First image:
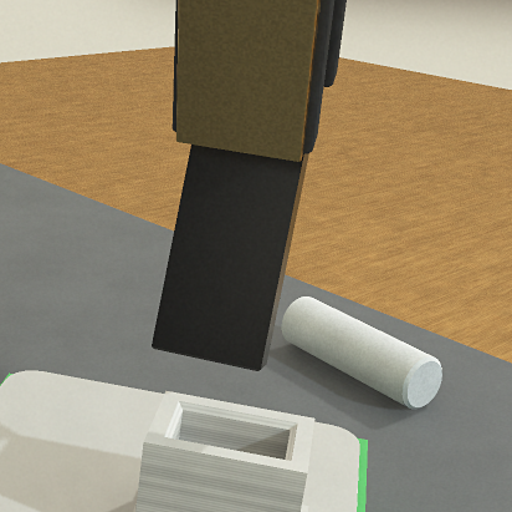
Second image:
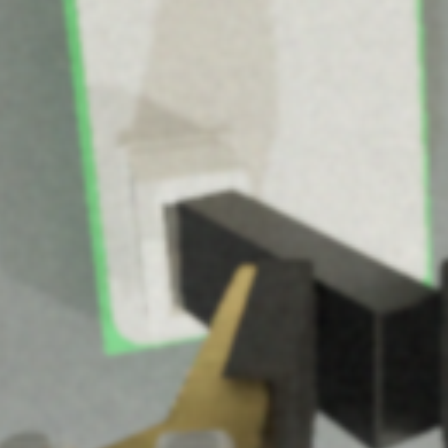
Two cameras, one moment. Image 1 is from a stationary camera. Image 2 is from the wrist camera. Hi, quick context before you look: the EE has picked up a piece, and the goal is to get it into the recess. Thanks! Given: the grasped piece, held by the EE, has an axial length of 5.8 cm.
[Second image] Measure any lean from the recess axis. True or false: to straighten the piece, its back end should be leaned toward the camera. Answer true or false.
true
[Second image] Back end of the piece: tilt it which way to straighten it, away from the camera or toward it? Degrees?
Toward the camera, 7°
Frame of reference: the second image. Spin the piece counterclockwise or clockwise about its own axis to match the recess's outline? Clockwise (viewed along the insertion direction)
counterclockwise
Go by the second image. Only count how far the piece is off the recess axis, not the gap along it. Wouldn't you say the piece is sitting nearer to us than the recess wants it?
Yes
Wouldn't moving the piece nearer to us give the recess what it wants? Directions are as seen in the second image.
No
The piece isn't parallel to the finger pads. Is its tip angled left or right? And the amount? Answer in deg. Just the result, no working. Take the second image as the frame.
left, 37°
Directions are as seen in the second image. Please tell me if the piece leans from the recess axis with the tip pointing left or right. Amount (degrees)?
left, 18°
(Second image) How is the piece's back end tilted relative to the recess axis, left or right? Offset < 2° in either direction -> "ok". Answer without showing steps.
right
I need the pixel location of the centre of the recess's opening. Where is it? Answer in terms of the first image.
[232, 429]
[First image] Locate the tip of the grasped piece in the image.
[209, 357]
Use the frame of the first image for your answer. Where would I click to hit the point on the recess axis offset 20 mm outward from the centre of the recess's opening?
[246, 335]
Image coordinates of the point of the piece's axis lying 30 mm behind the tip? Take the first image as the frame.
[241, 199]
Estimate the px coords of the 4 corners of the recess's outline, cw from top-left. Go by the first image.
[183, 404], [291, 424], [285, 456], [171, 434]
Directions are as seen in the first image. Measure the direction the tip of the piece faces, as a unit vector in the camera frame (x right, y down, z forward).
[-0.20, 0.98, 0.04]
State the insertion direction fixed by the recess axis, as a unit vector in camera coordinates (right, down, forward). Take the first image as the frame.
[-0.12, 0.92, 0.37]
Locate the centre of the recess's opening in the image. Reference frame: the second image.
[199, 253]
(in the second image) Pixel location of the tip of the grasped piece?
[206, 247]
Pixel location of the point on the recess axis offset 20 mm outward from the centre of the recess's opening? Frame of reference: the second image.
[215, 292]
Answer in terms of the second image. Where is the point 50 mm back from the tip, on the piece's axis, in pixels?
[374, 350]
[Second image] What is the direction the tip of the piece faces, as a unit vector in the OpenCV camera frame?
[-0.60, -0.18, 0.78]
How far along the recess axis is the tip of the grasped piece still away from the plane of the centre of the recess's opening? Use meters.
0.0142 m
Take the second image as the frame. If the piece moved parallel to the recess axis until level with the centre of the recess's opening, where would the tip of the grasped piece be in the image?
[195, 223]
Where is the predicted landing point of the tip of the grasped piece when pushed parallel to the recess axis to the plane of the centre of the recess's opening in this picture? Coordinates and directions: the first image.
[200, 424]
